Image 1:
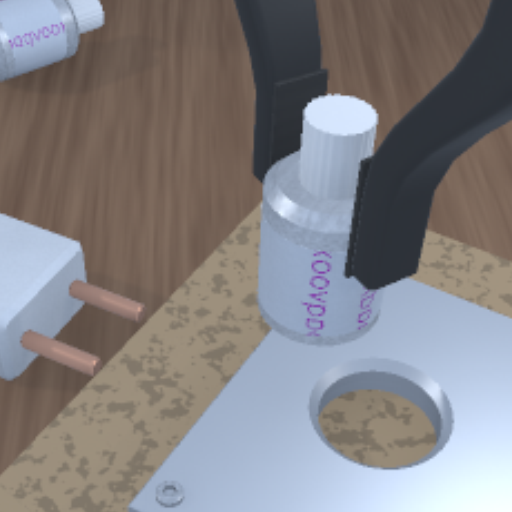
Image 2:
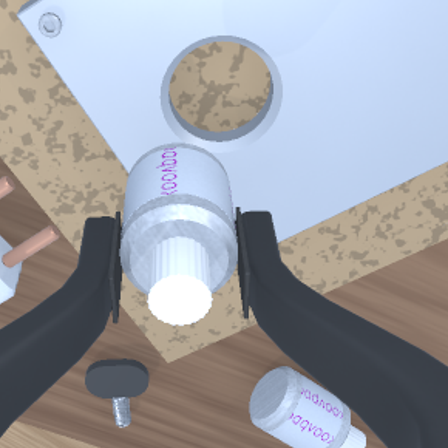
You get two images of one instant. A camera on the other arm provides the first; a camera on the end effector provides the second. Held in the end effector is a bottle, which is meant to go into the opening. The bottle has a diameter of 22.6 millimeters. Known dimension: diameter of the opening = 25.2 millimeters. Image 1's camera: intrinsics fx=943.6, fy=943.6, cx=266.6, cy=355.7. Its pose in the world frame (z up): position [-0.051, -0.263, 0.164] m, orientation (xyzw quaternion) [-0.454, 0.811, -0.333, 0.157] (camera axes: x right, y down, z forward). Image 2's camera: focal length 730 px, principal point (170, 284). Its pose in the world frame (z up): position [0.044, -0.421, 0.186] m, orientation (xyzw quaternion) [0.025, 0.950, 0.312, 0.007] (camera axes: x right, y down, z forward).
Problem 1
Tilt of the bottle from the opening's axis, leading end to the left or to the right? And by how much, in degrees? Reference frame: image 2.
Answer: 0.1° right
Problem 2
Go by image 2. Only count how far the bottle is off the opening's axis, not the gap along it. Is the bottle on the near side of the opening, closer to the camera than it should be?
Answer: No
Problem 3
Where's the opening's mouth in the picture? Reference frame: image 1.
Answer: (381, 410)
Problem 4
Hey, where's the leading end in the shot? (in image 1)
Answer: (318, 309)
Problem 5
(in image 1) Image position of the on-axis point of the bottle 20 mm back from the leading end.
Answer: (327, 224)
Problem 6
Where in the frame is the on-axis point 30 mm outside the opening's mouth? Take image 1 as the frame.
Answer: (403, 302)
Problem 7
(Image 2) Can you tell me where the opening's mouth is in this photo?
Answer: (221, 96)
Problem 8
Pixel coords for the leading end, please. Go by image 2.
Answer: (177, 185)
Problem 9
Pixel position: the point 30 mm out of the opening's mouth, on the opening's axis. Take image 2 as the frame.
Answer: (229, 153)
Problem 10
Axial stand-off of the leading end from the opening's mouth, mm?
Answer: 24 mm
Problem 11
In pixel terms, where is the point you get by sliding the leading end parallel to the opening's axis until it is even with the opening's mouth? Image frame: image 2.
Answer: (176, 138)
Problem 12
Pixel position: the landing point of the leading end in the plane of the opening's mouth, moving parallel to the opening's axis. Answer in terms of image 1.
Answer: (307, 394)
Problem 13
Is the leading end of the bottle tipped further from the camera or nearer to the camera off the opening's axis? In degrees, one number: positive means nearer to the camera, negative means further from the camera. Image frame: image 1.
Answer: 0.0
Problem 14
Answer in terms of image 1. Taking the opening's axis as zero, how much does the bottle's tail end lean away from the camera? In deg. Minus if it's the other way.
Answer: 0.0
